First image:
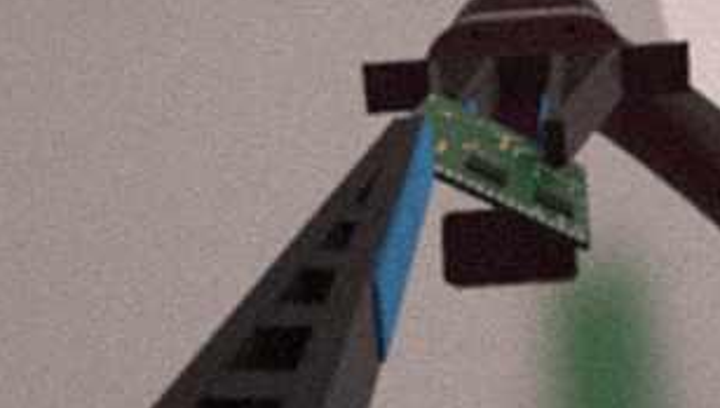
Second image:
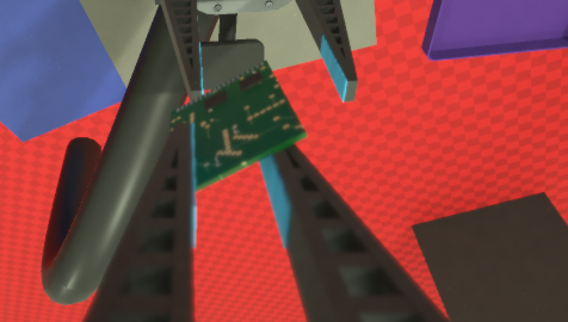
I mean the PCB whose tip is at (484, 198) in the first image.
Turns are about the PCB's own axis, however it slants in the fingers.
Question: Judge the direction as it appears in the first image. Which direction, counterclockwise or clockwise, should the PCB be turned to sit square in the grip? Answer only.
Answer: Counterclockwise
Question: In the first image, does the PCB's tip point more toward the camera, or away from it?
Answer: Toward
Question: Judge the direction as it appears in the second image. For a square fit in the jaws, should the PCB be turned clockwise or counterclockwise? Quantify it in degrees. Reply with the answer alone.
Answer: 31° clockwise
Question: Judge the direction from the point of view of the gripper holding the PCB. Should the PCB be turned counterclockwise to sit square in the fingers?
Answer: No
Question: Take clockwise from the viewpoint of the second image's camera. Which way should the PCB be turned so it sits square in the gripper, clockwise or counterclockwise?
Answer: Clockwise
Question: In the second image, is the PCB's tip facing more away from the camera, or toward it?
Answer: Away
